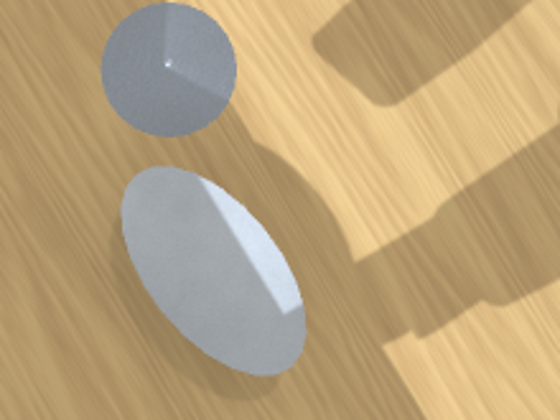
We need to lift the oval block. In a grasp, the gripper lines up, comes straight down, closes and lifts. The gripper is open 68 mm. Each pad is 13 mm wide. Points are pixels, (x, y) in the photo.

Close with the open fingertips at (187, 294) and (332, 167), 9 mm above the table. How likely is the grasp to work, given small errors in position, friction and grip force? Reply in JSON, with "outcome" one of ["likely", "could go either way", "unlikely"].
{"outcome": "unlikely"}
